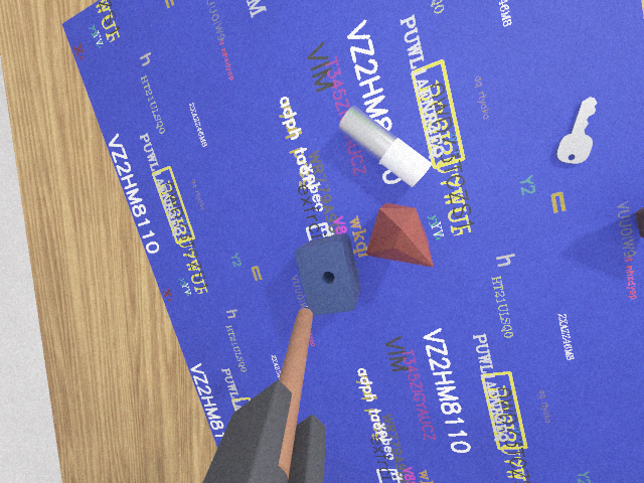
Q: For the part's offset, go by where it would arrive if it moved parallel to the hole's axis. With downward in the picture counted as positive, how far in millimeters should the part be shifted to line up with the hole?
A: -4 mm
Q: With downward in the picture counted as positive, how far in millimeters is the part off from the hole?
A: +4 mm
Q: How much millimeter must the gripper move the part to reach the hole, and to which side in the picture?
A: 3 mm to the right
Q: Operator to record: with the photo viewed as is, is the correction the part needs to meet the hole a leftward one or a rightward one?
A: Rightward
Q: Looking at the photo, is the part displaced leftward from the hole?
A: Yes
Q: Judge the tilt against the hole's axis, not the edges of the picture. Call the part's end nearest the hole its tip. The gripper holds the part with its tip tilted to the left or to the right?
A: The tip is tilted to the left.
